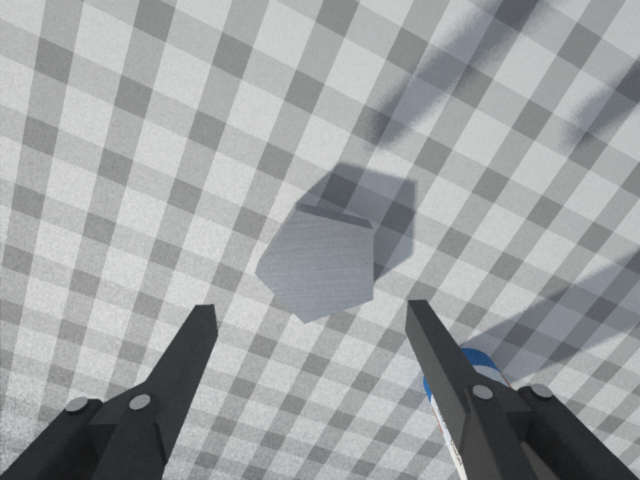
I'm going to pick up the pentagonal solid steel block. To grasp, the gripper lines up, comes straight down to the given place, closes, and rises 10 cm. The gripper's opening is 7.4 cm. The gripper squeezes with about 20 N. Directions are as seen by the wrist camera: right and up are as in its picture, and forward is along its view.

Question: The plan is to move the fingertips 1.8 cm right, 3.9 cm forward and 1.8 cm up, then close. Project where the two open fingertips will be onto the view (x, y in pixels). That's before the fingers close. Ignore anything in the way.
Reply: (275, 266) and (422, 263)

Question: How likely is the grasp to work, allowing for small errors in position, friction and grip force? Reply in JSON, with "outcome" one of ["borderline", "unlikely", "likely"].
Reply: {"outcome": "unlikely"}

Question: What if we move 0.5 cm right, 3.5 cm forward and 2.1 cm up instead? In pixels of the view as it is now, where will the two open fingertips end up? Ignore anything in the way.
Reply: (247, 261) and (397, 258)

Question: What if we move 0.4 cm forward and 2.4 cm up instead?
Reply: (219, 257) and (403, 254)

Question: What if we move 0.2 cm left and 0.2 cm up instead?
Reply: (211, 314) and (401, 310)

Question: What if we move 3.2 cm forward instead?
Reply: (236, 305) and (389, 301)

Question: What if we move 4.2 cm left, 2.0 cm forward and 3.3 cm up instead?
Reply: (135, 235) and (302, 233)
